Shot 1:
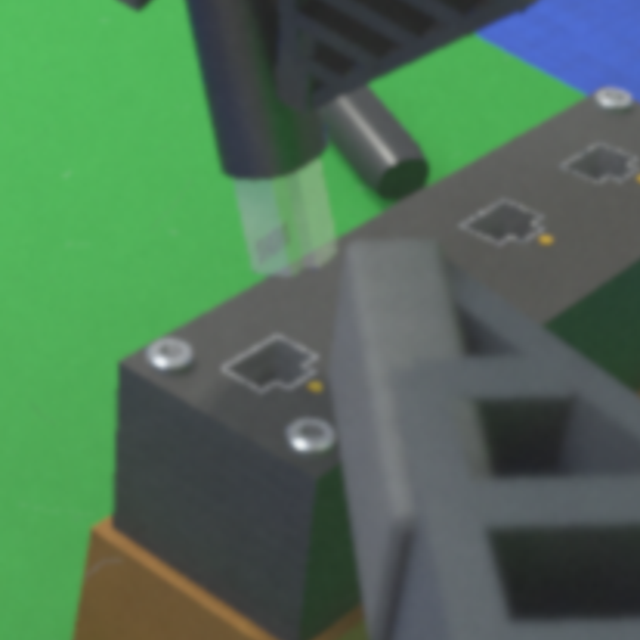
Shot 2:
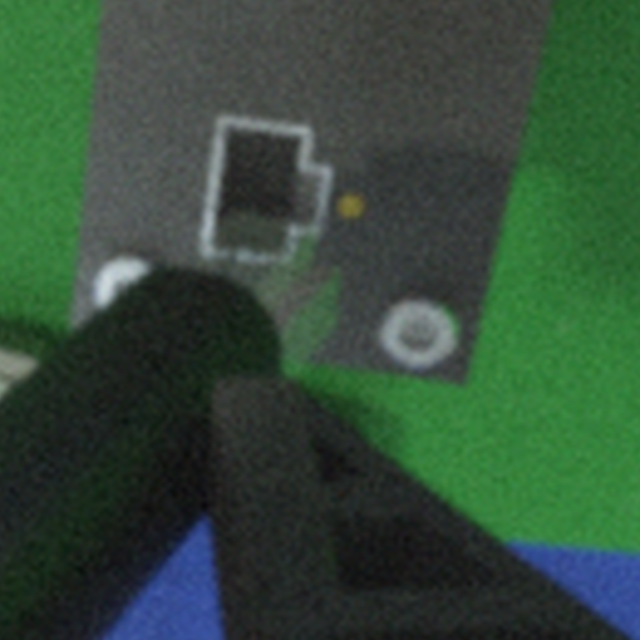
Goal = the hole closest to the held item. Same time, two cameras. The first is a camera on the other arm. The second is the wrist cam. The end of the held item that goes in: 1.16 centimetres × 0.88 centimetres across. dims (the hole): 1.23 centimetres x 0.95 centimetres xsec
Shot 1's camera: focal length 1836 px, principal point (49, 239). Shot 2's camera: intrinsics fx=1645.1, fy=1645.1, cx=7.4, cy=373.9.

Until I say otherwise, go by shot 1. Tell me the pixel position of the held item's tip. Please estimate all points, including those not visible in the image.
(295, 258)
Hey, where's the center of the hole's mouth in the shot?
(269, 362)
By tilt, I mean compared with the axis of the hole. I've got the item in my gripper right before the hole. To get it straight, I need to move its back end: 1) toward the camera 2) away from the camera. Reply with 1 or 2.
1
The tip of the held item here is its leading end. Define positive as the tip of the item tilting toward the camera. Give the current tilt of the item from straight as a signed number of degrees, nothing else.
8
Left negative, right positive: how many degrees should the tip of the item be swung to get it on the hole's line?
-16°
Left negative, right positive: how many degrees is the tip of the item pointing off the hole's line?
16°
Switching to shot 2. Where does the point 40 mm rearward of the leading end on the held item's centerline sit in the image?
(36, 528)
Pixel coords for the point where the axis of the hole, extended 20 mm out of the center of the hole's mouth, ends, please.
(237, 278)
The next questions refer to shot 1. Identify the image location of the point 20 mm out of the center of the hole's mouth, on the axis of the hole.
(280, 248)
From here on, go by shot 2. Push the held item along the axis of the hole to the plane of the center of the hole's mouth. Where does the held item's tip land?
(287, 197)
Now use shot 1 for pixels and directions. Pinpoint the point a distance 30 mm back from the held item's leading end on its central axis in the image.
(254, 58)
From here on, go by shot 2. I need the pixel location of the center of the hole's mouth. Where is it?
(255, 192)
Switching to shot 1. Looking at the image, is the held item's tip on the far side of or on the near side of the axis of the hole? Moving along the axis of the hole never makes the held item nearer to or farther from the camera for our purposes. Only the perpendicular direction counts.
near side
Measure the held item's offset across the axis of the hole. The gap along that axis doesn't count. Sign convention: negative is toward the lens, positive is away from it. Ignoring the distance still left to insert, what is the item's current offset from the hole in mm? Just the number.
-1.8
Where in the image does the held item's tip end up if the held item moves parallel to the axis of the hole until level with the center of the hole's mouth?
(284, 371)
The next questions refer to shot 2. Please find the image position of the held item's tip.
(273, 283)
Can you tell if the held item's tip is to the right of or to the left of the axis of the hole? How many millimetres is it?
right, 2.9 mm
